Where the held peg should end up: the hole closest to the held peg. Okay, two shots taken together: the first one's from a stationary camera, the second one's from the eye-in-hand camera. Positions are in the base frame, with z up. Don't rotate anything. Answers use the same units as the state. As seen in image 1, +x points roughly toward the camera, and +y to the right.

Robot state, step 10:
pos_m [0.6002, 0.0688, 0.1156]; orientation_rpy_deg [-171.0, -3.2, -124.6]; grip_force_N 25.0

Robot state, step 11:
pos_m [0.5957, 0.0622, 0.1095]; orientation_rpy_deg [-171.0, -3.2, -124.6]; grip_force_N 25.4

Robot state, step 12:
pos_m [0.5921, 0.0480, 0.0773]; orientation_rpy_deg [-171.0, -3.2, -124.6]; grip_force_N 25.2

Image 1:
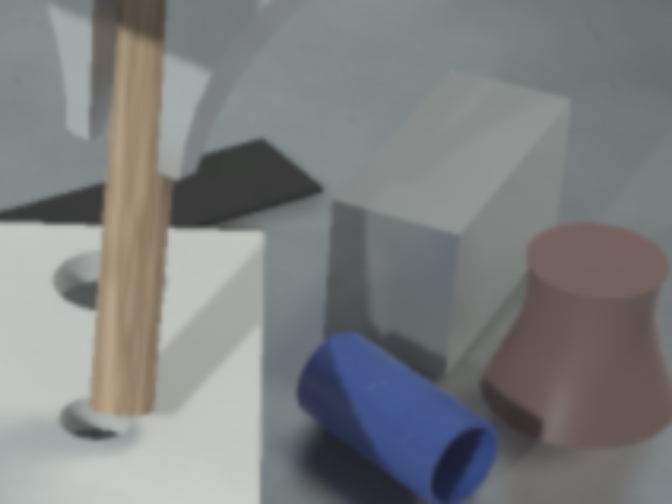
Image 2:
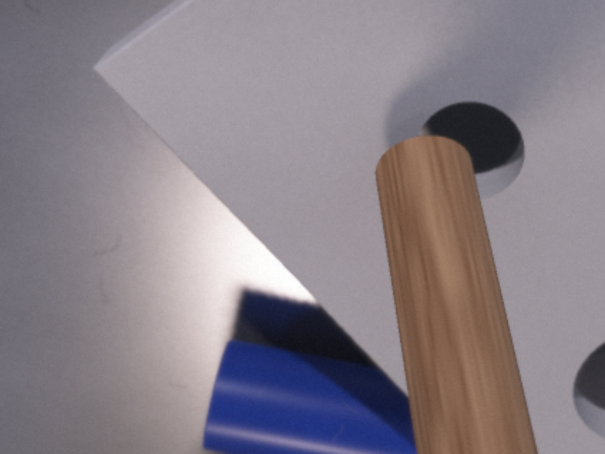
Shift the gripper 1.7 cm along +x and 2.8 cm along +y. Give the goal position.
[0.6091, 0.0760, 0.0773]
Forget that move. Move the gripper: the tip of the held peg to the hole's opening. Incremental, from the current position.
[-0.0027, -0.0045, -0.0042]
